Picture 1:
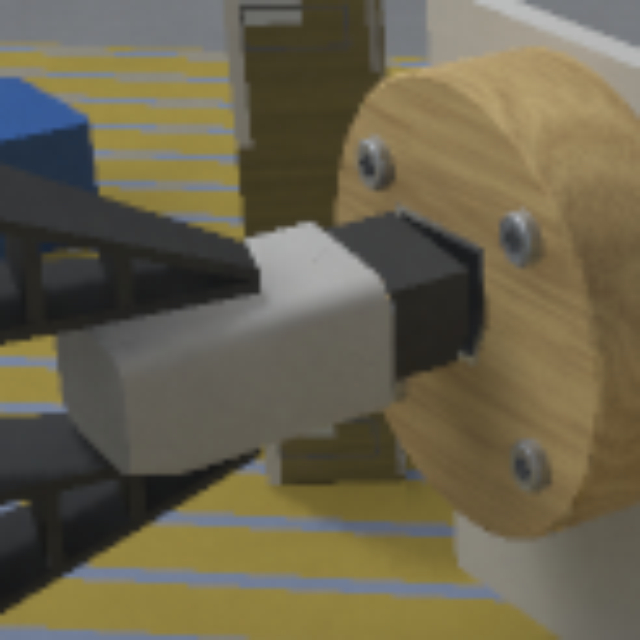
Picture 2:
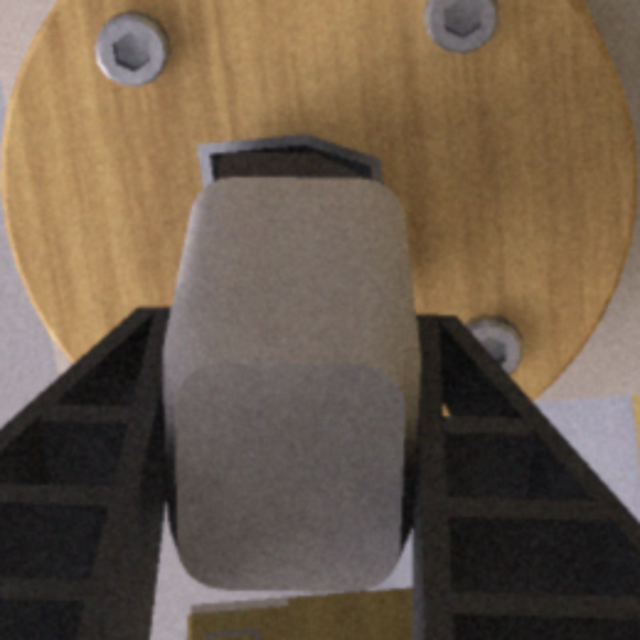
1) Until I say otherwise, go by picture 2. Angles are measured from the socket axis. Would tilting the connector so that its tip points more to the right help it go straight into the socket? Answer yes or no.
yes
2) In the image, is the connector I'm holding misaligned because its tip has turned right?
No
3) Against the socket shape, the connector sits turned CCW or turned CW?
CW
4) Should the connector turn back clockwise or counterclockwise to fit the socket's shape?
counterclockwise
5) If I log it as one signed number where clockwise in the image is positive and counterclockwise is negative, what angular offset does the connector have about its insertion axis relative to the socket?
7°
